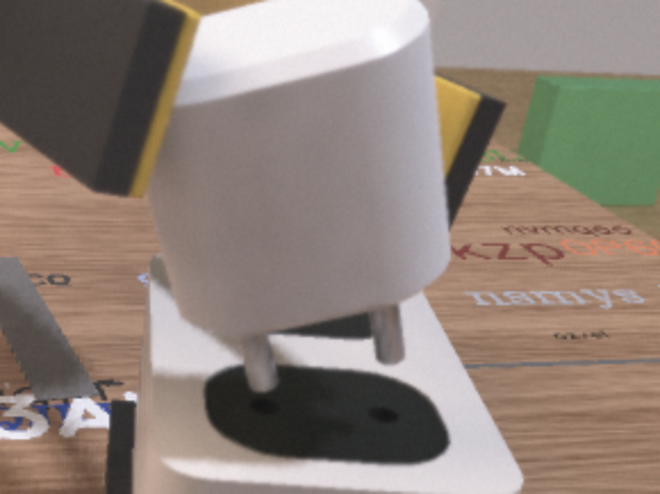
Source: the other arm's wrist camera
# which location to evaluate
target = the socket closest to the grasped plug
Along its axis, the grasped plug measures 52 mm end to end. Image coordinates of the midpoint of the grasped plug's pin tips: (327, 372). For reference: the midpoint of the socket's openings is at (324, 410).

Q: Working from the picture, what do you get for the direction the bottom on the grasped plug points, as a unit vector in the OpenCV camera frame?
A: [0.24, 0.78, 0.58]
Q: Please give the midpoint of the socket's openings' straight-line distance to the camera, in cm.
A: 17.9 cm
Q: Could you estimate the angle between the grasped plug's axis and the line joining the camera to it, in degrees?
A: 55 deg
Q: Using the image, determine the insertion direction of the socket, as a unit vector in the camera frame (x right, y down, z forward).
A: [-0.08, 0.86, 0.50]
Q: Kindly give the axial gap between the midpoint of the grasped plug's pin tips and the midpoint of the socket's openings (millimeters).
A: 10 mm
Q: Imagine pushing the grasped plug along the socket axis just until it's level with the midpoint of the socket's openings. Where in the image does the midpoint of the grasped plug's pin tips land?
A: (316, 430)
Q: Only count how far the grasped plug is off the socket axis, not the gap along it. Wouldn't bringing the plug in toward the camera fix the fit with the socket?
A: No
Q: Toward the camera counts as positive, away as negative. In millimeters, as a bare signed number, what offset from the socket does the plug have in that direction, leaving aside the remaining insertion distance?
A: 7
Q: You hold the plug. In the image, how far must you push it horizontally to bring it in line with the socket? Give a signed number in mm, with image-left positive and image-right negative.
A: -1 mm
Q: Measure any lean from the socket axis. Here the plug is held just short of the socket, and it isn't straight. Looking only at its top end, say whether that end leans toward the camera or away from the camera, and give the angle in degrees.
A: Toward the camera, 11°
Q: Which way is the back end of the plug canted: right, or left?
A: It's canted left.
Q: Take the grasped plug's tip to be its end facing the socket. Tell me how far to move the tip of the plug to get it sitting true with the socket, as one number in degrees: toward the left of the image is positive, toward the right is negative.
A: 17°
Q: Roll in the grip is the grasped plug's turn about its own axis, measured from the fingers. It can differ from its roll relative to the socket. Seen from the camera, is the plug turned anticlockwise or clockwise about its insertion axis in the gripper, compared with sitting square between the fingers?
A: Clockwise
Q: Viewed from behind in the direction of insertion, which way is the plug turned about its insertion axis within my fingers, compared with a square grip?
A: Clockwise
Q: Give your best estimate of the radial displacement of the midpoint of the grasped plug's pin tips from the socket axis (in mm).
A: 7 mm
